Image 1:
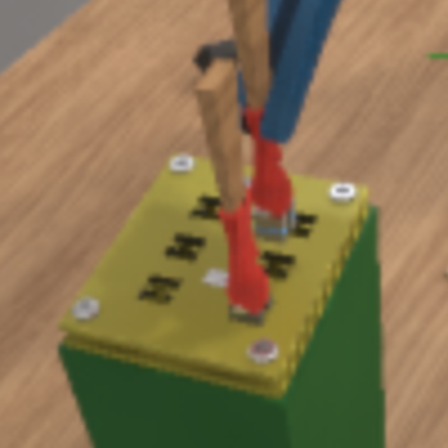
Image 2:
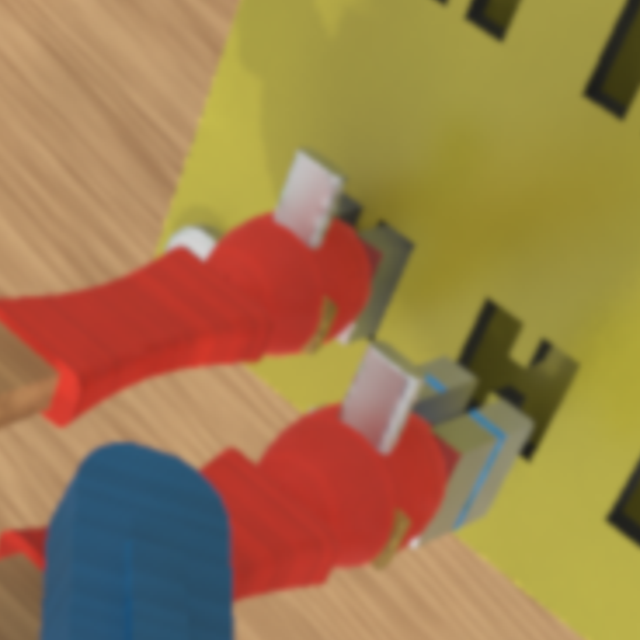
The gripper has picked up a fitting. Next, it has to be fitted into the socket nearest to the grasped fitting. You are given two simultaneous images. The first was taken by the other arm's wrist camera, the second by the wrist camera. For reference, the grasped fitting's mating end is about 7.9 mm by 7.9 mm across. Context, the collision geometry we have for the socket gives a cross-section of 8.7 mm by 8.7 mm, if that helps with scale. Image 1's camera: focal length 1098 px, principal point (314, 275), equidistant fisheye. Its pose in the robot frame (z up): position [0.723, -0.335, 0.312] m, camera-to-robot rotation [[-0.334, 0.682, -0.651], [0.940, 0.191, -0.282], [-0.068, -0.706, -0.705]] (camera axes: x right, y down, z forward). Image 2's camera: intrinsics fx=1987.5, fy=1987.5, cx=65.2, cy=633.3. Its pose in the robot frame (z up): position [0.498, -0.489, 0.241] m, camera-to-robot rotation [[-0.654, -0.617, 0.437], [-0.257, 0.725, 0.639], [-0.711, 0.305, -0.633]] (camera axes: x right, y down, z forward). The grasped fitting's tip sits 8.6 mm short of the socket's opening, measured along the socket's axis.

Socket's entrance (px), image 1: (274, 265)
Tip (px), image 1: (276, 231)
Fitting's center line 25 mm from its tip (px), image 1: (266, 151)
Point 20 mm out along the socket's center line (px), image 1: (266, 204)
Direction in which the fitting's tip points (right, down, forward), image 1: [0.07, 0.71, 0.70]
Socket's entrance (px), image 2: (508, 380)
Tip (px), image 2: (468, 434)
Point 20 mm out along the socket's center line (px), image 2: (330, 450)
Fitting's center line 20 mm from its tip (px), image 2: (277, 514)
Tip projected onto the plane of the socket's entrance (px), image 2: (540, 404)
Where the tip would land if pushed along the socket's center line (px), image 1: (279, 257)
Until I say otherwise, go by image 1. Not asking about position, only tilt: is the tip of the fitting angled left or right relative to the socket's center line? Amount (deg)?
0 deg
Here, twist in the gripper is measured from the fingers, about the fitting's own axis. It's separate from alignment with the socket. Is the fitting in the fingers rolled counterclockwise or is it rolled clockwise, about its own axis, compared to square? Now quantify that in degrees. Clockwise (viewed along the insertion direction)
9 deg counterclockwise
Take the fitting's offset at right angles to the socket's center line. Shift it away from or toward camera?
Toward
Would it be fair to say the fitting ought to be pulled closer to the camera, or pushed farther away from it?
pulled
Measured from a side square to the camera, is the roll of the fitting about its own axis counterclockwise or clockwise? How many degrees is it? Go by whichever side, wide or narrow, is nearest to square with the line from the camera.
Unclear from this view: probably between 43 deg clockwise and 4 deg counterclockwise. I'd look again from closer, or from another side.
